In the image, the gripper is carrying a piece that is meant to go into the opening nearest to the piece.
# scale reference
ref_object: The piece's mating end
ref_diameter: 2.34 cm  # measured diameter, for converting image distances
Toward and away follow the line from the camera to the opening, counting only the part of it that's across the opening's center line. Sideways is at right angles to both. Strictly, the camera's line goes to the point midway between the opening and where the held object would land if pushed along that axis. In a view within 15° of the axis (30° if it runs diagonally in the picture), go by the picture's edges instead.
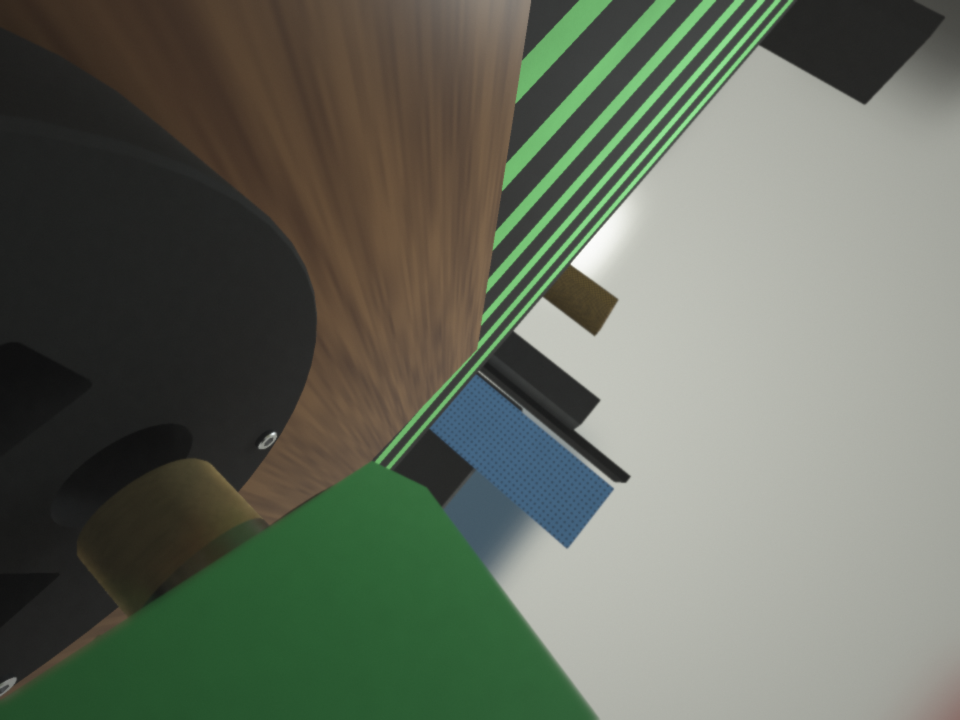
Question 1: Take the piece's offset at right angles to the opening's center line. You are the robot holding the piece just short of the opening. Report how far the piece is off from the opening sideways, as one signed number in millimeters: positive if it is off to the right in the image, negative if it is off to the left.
-1 mm
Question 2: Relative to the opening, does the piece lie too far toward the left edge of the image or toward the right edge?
It lies too far toward the left edge.
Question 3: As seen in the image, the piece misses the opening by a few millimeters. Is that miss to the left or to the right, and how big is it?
To the left, 1 mm
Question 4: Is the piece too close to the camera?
Yes.
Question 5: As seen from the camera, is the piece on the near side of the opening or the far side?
near
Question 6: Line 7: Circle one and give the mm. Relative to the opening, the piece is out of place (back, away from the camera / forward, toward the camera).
Forward, toward the camera, 2 mm
